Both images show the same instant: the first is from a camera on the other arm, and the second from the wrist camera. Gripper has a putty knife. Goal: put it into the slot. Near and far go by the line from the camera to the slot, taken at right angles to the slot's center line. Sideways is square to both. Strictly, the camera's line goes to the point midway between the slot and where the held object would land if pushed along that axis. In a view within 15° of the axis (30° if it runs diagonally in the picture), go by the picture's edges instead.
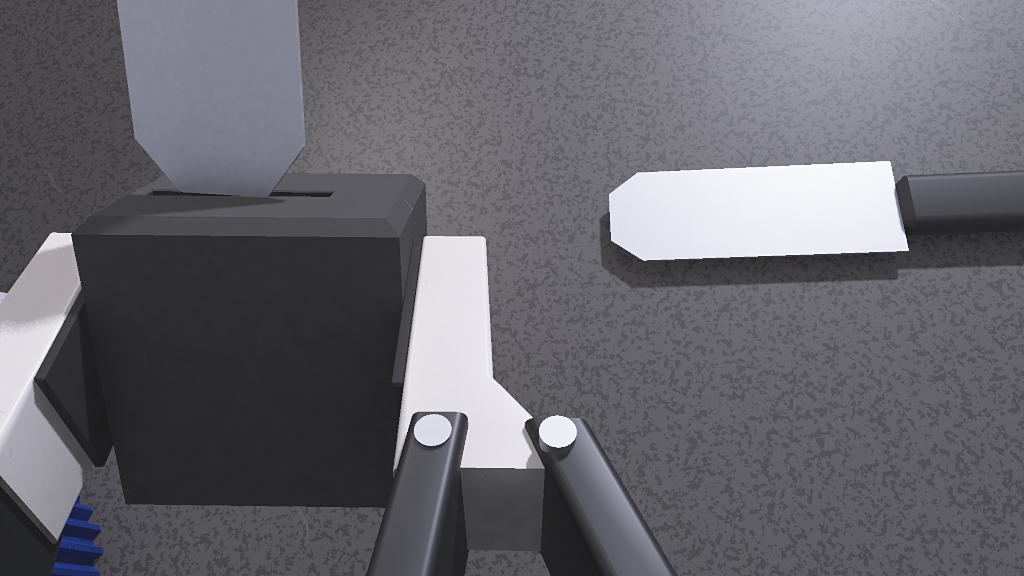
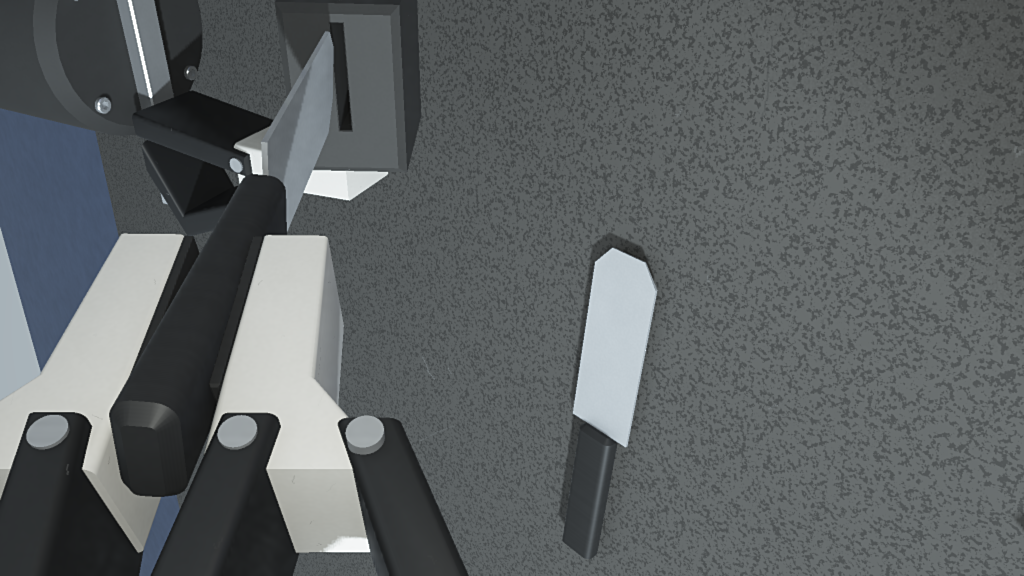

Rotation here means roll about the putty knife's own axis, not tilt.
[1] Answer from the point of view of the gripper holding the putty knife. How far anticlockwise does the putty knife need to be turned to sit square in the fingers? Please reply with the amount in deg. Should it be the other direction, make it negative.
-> 6
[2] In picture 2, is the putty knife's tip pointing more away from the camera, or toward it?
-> Away
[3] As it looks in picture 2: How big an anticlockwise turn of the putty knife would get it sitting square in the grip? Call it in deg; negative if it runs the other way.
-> 6
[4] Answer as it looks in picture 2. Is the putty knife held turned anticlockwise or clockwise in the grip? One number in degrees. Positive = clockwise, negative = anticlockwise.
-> 6
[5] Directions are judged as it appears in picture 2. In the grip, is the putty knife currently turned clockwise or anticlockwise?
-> Clockwise
